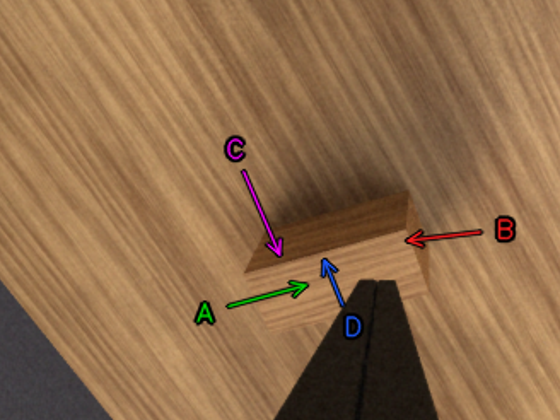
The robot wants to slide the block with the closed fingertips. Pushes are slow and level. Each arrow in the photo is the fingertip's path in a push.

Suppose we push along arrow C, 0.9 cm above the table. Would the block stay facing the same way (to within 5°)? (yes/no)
no
